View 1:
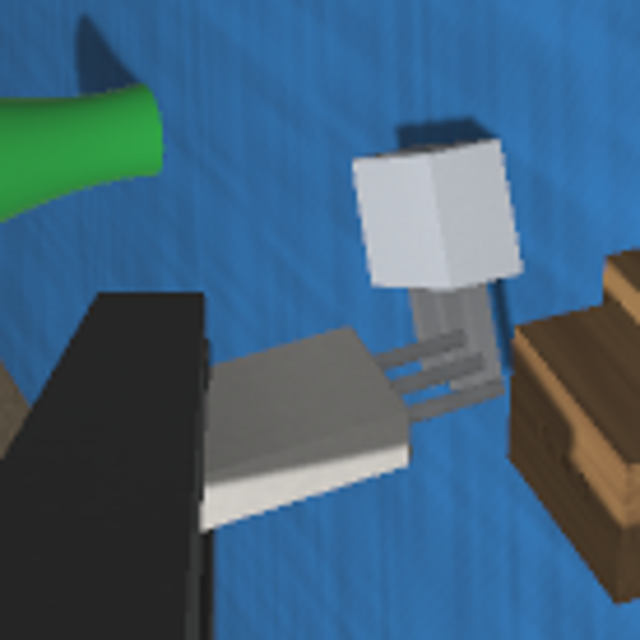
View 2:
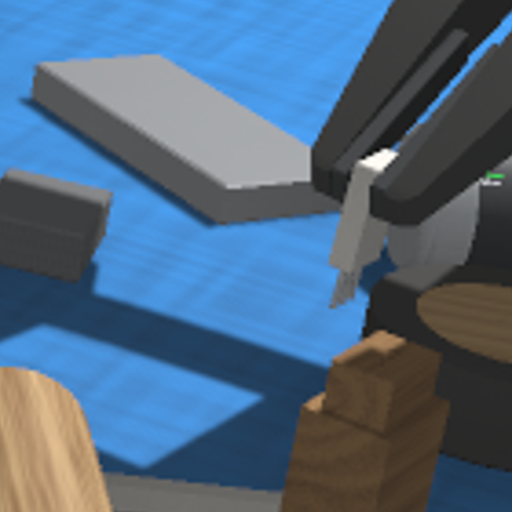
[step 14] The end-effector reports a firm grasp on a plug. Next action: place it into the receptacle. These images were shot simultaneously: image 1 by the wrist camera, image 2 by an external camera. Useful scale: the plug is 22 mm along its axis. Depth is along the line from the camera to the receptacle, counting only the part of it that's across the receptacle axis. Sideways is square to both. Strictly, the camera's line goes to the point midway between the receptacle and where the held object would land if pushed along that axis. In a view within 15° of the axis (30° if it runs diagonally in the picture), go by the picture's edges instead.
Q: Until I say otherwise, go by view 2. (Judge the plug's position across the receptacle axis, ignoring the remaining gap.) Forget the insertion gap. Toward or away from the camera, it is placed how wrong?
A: Too far away from the camera
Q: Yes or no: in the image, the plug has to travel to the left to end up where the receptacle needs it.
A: No
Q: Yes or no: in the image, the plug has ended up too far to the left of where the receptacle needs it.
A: Yes
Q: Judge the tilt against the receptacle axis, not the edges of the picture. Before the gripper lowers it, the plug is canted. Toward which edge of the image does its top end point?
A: Right
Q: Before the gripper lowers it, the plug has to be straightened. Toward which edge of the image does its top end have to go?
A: Left
